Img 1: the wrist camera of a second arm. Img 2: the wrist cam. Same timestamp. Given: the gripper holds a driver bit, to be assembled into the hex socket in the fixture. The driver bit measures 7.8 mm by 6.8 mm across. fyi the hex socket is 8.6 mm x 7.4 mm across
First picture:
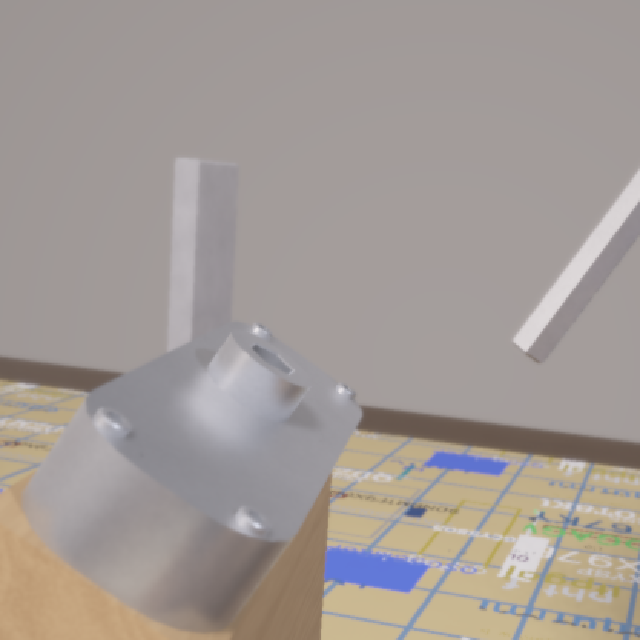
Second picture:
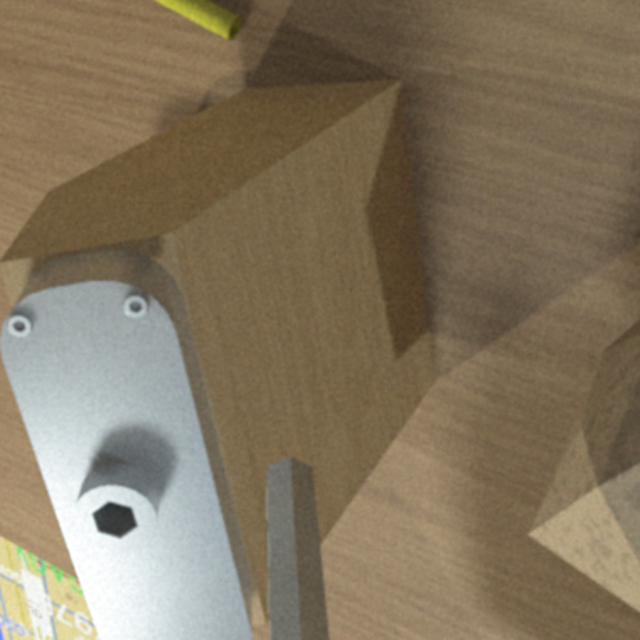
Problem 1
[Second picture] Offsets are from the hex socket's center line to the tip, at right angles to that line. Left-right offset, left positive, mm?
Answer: -28.0 mm

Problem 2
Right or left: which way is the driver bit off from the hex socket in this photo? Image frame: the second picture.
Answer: It's off to the right.

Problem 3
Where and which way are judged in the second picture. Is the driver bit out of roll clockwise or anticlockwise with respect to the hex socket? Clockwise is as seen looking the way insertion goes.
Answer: clockwise

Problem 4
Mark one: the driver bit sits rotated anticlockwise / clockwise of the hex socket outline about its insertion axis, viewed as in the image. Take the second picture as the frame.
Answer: clockwise

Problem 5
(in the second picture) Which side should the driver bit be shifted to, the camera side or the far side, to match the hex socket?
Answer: The far side, 30.6 mm.

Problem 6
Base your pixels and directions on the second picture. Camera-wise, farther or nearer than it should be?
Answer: Nearer

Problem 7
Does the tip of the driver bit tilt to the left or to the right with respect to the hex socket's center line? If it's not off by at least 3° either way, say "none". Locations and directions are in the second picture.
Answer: none

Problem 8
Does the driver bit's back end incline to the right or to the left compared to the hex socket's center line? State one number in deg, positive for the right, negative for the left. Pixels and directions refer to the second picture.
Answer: 0.0
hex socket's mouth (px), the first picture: [272, 358]
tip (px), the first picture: [526, 353]
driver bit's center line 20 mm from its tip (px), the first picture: [593, 264]
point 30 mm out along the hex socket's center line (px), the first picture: [377, 208]
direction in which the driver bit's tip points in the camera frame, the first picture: [-0.59, 0.80, 0.15]
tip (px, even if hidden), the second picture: [289, 475]
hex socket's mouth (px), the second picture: [114, 520]
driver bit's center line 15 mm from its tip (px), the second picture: [293, 543]
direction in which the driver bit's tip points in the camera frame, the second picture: [0.00, -0.43, 0.90]
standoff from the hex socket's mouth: 23.3 mm
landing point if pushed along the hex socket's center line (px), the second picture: [284, 395]
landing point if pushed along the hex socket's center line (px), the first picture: [452, 453]
